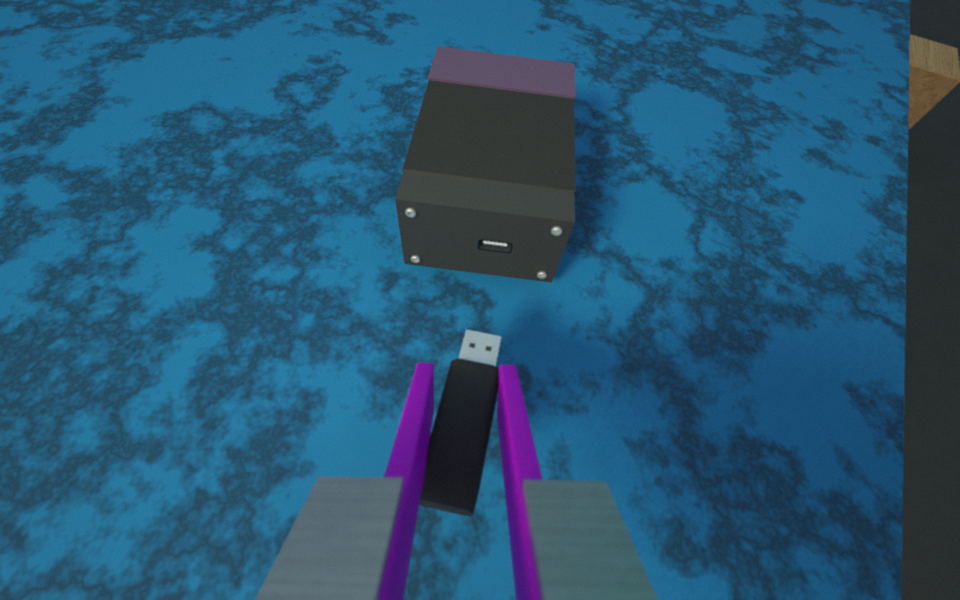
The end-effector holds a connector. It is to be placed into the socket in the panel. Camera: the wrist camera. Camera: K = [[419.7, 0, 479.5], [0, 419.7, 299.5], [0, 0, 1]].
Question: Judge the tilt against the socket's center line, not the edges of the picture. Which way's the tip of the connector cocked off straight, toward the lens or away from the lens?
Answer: Away
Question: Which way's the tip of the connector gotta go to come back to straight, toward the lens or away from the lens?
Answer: Toward
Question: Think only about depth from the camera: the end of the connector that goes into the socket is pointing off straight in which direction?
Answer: Away from the camera
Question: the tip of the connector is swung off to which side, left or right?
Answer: right
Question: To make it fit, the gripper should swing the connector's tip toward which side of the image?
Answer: Left
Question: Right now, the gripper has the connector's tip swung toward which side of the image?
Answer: Right
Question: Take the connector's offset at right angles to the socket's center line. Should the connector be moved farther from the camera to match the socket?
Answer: Yes
